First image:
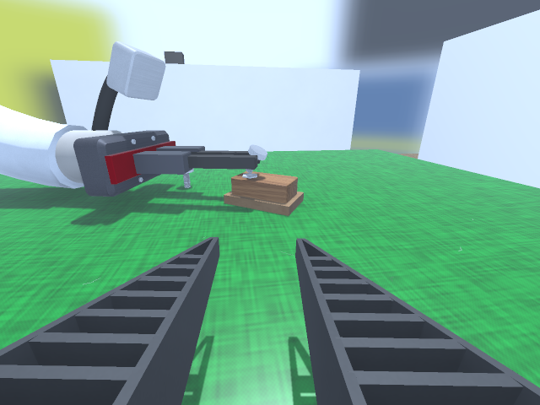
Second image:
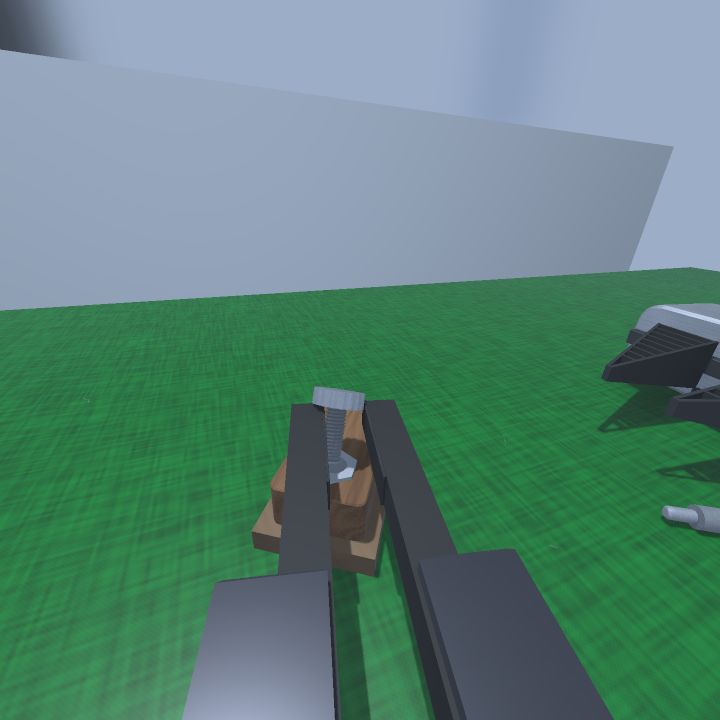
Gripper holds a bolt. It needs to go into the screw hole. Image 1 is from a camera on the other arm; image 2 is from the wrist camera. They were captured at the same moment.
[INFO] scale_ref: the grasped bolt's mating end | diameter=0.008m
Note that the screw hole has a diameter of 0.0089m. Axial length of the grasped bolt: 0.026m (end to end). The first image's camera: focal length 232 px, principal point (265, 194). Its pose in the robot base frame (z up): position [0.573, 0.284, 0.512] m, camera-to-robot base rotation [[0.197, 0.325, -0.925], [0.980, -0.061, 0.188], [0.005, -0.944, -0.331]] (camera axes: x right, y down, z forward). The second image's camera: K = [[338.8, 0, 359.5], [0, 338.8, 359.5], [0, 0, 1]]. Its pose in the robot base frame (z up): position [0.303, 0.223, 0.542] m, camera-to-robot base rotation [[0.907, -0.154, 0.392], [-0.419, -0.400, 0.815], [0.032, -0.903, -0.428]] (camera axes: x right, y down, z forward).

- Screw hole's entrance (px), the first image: (250, 174)
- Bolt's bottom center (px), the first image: (248, 170)
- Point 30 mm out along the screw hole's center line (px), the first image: (249, 145)
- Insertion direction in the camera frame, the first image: [0.00, 0.94, 0.33]
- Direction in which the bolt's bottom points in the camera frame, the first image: [-0.43, 0.75, 0.50]
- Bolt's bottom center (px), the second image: (329, 460)
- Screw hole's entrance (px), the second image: (335, 464)
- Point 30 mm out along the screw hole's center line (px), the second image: (335, 396)
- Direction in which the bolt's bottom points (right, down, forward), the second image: [-0.15, 0.99, -0.05]
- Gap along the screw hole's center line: 3.7 mm
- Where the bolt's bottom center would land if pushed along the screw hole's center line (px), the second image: (329, 468)
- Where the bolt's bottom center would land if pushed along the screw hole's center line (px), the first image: (248, 174)
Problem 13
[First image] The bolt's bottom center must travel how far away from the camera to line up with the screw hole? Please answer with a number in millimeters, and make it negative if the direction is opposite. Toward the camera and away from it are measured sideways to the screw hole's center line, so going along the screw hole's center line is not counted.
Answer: -2.5
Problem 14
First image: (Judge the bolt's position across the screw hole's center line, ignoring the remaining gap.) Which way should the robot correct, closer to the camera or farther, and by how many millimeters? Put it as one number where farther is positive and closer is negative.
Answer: -2.5 mm
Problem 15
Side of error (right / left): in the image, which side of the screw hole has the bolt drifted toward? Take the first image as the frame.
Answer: Left
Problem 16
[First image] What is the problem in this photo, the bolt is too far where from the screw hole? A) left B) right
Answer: A
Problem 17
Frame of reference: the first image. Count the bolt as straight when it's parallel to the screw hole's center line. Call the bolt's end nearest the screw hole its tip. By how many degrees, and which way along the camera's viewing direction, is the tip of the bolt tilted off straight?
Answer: 16° away from the camera
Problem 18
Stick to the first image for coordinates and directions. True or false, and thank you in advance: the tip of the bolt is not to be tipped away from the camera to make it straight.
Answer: True
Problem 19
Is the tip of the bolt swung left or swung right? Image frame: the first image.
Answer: It's swung left.
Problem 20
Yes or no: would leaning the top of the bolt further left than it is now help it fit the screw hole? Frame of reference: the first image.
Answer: yes
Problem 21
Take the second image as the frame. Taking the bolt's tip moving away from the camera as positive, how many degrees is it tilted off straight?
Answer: -28°
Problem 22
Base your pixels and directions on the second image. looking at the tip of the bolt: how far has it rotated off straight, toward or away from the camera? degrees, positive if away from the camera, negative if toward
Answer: -28°
